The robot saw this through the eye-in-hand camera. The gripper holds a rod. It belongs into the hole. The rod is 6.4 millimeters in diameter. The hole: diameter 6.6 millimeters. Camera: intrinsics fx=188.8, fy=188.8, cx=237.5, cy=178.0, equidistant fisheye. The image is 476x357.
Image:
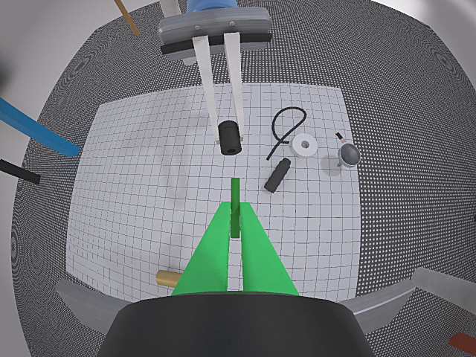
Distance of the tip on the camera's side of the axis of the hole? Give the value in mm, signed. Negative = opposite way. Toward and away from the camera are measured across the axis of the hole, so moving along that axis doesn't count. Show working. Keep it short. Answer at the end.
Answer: Tip at (235, 178), hole at (231, 151)
Gap along the axis ≈ 22.3 mm
Pushed straight in, it lands at (231, 151)
Its miss has a component of 0.0 px farther from the camera
Scale that way ≈ 0.57 px/mm
Offset = 0.0 / 0.57 = 0.0 mm
=> 0.0

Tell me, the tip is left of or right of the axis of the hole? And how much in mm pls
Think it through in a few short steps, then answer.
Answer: Tip at (235, 178), hole at (231, 151)
Gap along the axis ≈ 22.3 mm
Pushed straight in, it lands at (231, 151)
Its miss has a component of 0.1 px left
Scale that way ≈ 1.3 px/mm
Offset = 0.1 / 1.3 = 0.1 mm
=> left, 0.1 mm

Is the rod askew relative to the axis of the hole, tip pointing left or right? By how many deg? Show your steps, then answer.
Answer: Tip at (235, 178)
30 mm back along its center line: (235, 220)
If it were straight, that would be at (241, 219)
The difference has a component of 6.3 px left
At about 1.43 px/mm, that's 6.3 / 1.43 = 4.4 mm
Its tail end leans asin(4.4 / 30) = 8° that way, so its tip points right
=> right, 8 deg
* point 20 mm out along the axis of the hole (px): (235, 175)
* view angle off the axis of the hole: 64 deg
